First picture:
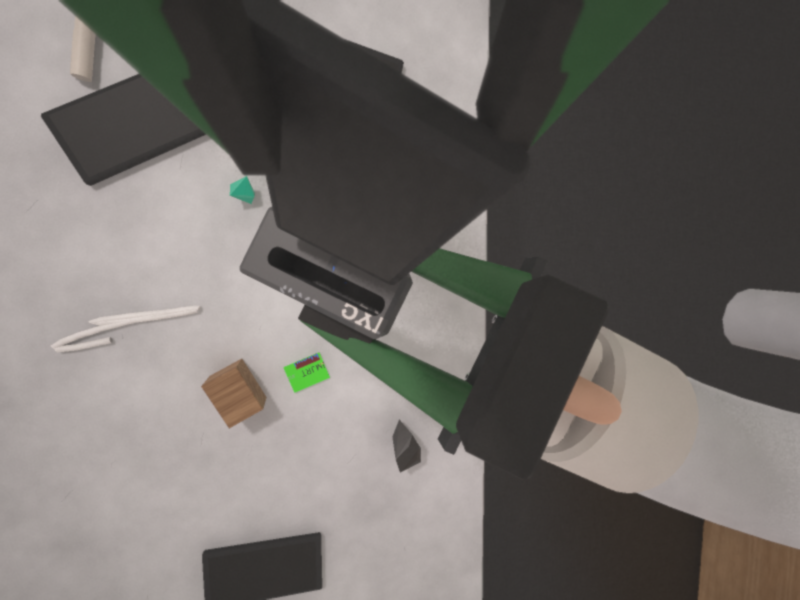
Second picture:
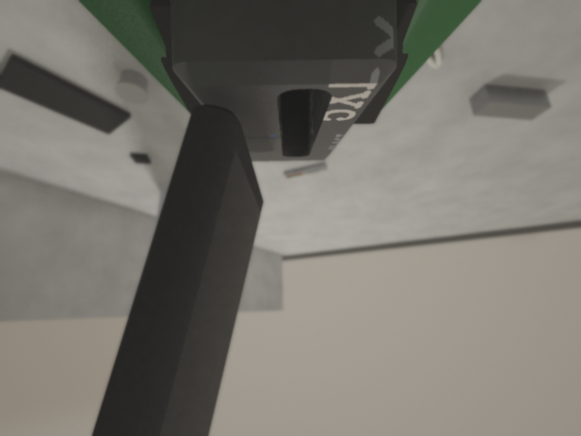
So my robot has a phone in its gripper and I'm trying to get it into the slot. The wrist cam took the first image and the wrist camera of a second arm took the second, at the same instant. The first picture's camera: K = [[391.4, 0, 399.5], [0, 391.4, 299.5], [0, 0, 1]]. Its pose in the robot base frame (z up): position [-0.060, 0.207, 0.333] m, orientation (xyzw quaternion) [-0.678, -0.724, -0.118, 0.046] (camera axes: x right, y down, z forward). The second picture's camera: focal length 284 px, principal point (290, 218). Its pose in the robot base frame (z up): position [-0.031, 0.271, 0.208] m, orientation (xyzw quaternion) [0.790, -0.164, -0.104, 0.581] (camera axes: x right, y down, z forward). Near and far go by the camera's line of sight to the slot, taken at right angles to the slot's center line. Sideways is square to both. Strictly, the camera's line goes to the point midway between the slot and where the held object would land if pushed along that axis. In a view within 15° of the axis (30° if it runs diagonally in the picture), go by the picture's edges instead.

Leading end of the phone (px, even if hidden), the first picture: (339, 249)
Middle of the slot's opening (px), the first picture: (325, 280)
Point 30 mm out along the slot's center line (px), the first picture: (302, 272)
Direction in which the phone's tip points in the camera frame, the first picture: [-0.23, 0.14, 0.96]
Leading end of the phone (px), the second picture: (241, 168)
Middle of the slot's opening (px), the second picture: (298, 136)
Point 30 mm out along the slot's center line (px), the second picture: (300, 259)
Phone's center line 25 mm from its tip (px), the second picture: (214, 273)
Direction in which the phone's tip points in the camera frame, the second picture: [0.20, -0.96, 0.20]
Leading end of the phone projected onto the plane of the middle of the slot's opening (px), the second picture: (240, 135)
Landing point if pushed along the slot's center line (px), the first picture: (343, 252)
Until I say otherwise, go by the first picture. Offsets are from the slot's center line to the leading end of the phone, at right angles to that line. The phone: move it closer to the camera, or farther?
Farther
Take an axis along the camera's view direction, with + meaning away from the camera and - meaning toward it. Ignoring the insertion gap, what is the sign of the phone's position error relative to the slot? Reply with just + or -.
-
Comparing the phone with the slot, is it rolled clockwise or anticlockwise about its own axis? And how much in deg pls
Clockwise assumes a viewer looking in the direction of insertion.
1 degree anticlockwise
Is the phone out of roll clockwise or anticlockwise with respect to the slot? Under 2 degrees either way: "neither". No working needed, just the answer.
neither
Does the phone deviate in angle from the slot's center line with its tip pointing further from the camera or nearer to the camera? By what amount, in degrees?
13 degrees further
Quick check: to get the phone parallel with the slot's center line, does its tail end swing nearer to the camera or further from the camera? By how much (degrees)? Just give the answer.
13 degrees further
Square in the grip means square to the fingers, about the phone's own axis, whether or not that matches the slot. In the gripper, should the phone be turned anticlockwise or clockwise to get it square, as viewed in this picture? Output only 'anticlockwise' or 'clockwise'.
anticlockwise
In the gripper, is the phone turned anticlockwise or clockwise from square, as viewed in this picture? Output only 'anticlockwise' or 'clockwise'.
clockwise
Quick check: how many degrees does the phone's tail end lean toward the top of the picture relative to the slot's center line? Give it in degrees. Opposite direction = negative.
13
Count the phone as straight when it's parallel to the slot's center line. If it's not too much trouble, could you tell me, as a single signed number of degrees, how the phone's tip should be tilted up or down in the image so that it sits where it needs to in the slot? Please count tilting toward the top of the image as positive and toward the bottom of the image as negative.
+13°
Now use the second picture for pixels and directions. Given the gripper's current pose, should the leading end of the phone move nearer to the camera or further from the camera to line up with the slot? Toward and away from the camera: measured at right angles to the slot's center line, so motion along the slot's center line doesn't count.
Further
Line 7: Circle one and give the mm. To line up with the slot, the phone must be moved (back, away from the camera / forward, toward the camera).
Back, away from the camera, 1.0 mm
